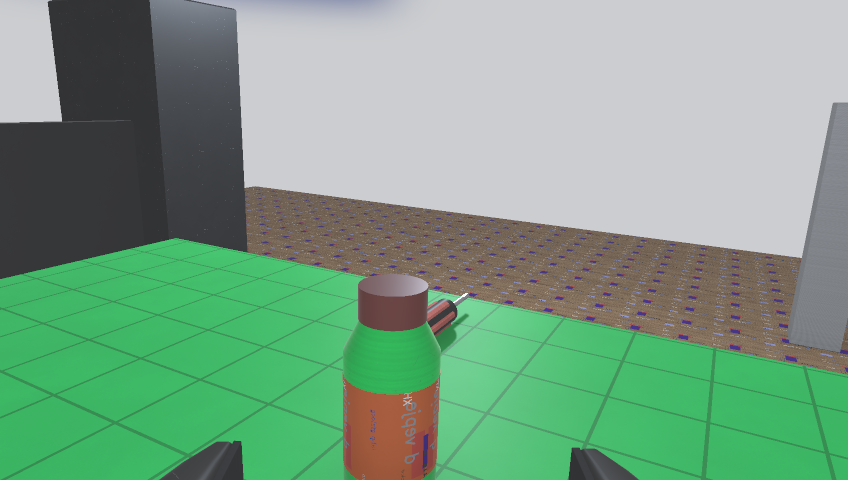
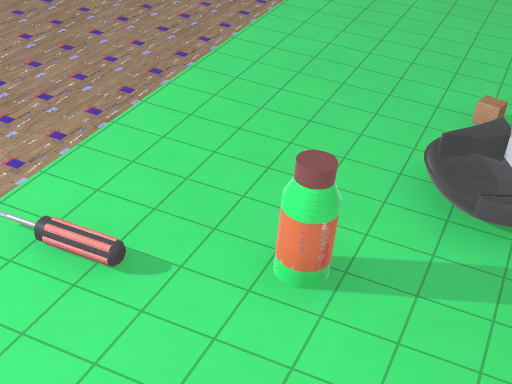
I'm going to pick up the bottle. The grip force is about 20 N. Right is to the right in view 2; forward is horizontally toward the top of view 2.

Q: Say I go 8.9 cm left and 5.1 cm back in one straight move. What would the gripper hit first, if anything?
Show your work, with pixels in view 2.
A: Path of the gripper's tip: (457, 173) to (335, 205)
Height above the table: 8.1 cm to 8.1 cm
After 9.7 cm, a finger hits the bottle at (332, 180).
Answer: The bottle
